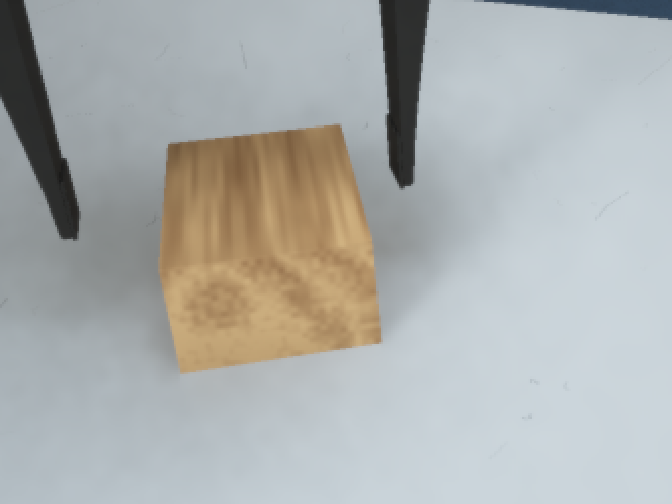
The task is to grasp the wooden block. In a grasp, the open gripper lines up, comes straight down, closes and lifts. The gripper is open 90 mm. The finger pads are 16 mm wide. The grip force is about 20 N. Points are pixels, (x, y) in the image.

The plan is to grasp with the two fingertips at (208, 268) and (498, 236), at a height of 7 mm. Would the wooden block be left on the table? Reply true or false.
true
